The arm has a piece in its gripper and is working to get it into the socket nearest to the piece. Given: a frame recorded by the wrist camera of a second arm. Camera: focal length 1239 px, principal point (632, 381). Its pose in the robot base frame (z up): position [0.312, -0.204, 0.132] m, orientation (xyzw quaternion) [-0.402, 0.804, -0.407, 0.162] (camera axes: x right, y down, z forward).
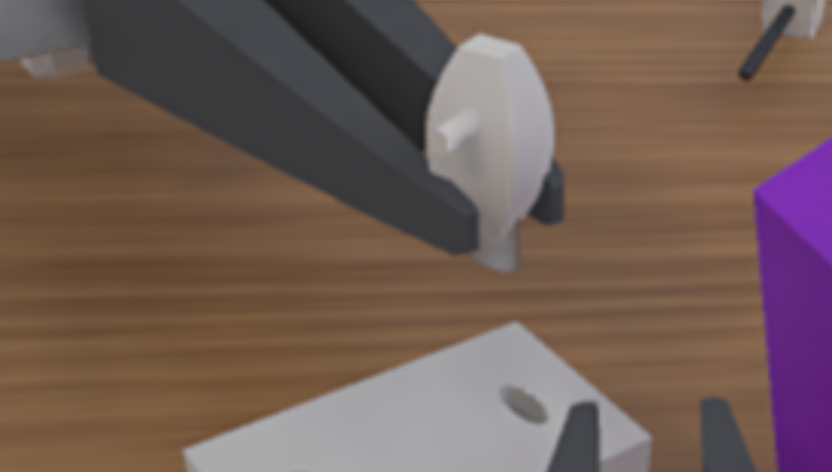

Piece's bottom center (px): (490, 260)
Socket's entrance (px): (523, 403)
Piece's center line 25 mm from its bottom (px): (490, 82)
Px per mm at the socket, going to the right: 7.5
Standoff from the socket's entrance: 17.1 mm
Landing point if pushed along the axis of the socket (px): (491, 364)
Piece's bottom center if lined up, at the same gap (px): (525, 298)
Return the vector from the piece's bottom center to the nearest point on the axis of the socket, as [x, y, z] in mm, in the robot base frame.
[-9.7, 1.2, 0.0]
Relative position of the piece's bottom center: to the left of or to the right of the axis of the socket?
Left
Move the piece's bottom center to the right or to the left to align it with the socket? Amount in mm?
Right, 4.5 mm
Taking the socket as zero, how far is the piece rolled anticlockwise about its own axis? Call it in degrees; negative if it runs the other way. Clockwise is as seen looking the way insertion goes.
25.1
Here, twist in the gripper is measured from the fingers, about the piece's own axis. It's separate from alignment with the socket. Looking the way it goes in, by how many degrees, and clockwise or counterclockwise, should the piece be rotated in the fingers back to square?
It should be rotated 25.1° clockwise back to square.
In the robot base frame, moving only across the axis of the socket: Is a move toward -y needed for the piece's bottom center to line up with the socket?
No
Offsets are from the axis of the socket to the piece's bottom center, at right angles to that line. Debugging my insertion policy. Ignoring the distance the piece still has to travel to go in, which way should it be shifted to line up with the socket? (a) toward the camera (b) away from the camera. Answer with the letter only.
a
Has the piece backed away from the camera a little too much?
Yes
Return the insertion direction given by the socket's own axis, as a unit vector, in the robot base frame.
[0.00, 0.00, -1.00]
